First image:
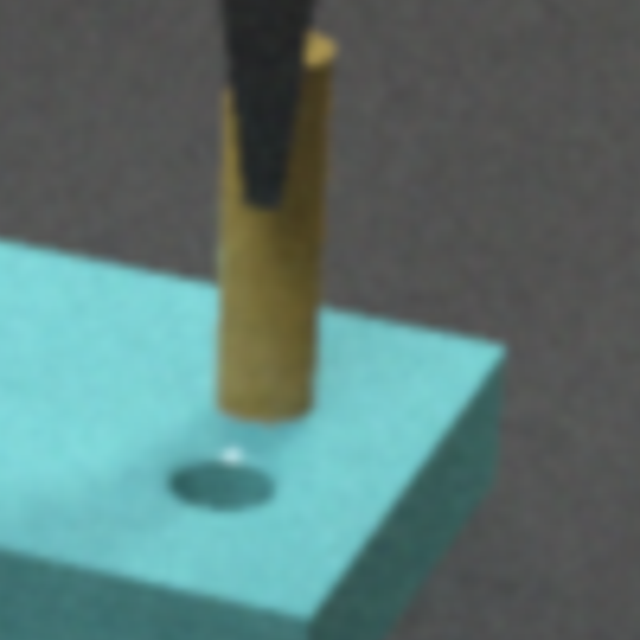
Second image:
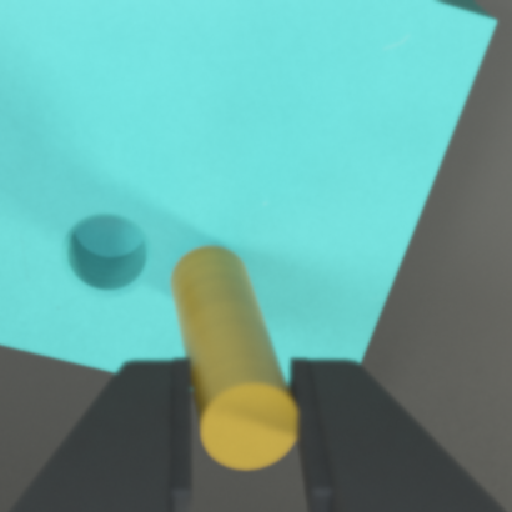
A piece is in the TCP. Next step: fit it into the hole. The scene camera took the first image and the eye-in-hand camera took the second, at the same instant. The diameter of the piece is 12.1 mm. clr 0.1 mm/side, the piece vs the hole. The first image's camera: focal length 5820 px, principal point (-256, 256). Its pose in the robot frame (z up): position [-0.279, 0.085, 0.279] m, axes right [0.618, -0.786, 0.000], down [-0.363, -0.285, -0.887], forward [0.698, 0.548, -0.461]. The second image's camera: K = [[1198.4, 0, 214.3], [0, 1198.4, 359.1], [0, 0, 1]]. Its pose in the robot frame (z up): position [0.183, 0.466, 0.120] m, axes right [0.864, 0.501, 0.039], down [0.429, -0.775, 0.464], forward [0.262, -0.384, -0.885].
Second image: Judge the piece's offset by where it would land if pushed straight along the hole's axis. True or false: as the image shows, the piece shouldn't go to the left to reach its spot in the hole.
False

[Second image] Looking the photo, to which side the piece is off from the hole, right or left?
Right

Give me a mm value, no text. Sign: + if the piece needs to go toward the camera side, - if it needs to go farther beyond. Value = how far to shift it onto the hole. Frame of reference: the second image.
3

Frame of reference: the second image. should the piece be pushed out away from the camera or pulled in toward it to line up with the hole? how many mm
pulled in toward the camera, 3 mm

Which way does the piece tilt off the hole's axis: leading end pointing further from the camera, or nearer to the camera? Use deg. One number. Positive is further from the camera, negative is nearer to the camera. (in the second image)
0.4

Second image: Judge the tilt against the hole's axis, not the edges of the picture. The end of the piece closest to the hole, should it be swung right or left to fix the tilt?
It should be swung right.

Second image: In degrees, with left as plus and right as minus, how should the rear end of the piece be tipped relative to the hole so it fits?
+4.4°
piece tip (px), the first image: (264, 402)
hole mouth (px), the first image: (223, 480)
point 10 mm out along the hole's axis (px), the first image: (226, 404)
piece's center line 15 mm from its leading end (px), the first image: (270, 284)
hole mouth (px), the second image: (106, 256)
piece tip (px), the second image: (209, 281)
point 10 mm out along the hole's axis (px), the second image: (104, 282)
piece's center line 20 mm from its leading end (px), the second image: (225, 339)
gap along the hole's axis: 2 mm
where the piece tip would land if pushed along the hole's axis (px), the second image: (209, 276)
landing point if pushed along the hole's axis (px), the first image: (264, 416)

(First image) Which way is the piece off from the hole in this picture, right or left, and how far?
Right, 4 mm
